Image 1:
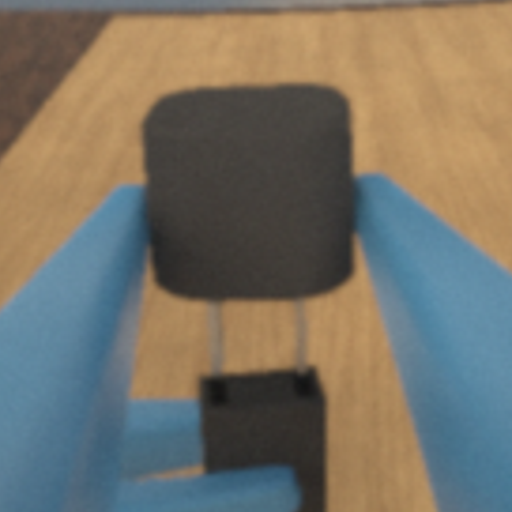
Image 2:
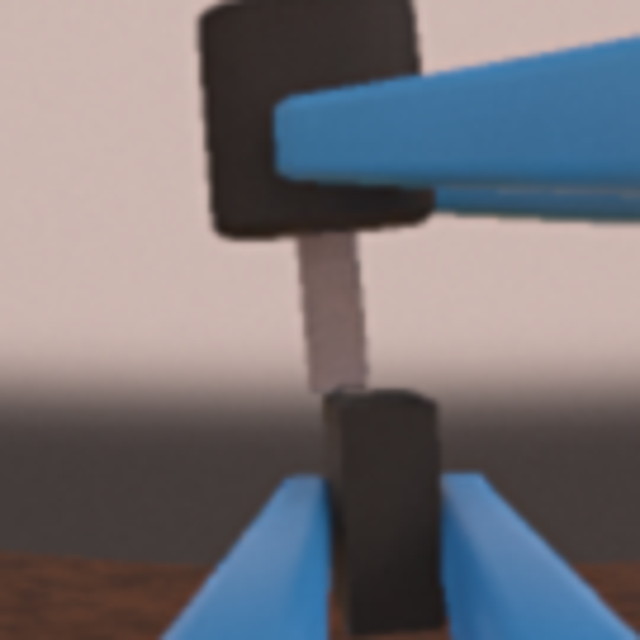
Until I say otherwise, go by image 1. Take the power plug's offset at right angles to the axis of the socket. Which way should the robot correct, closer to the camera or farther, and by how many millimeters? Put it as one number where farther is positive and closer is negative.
-3.9 mm
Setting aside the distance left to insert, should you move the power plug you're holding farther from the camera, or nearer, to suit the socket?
Nearer
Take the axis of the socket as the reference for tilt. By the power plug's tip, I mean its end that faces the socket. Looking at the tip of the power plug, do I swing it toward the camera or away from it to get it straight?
Away
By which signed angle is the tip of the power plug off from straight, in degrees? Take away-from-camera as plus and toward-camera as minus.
-2°
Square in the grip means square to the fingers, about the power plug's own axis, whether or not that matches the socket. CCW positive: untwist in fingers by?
+5°
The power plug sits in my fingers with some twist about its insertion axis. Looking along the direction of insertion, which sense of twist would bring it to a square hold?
Counterclockwise
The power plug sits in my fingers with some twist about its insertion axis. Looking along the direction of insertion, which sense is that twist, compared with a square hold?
Clockwise
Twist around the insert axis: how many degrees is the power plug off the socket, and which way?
9°, clockwise
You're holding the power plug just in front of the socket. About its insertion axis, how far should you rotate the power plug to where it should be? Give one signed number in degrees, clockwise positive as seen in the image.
-9°
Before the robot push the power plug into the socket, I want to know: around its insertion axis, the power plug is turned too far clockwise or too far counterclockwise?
Too far clockwise
